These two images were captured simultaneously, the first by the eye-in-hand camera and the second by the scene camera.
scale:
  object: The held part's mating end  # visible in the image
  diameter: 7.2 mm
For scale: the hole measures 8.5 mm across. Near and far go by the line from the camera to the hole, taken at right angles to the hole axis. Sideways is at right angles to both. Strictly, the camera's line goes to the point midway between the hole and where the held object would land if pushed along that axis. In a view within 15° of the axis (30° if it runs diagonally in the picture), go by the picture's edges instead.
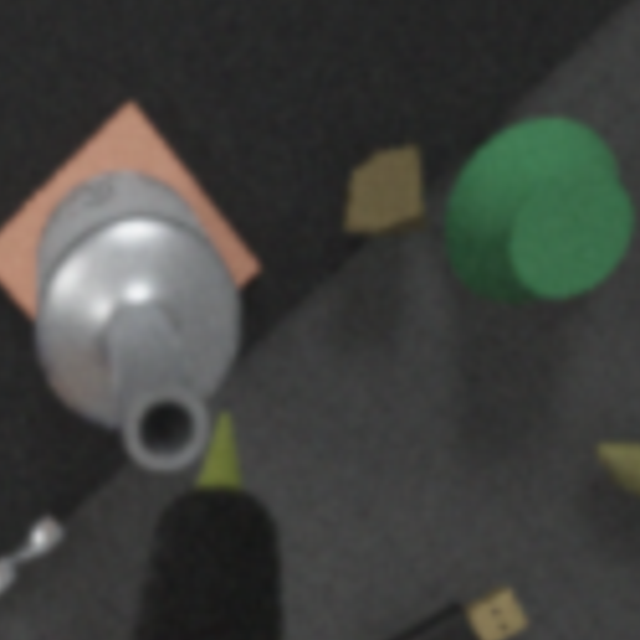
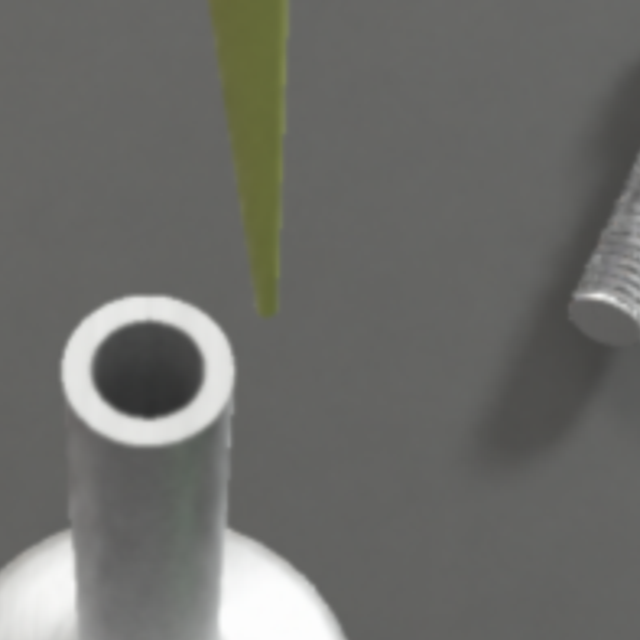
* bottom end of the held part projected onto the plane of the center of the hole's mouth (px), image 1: [215, 396]
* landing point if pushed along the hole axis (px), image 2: [261, 386]
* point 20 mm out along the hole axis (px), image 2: [147, 215]
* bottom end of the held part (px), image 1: [224, 418]
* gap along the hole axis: 0.010 m
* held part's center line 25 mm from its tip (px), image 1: [220, 472]
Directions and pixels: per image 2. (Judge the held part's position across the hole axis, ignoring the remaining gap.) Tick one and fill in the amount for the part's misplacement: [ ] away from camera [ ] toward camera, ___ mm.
Toward camera, 1 mm
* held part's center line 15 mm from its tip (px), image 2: [257, 160]
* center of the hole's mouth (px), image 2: [148, 369]
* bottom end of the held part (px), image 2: [266, 309]
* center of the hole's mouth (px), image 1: [166, 429]
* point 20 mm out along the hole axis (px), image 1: [179, 477]
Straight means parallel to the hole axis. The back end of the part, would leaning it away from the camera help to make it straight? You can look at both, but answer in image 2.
No
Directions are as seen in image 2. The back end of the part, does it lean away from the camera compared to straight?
Yes
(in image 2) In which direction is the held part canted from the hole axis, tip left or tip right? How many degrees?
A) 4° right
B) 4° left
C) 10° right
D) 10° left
A
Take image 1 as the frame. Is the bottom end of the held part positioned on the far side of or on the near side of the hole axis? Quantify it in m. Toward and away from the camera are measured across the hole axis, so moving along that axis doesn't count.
near side, 0.002 m
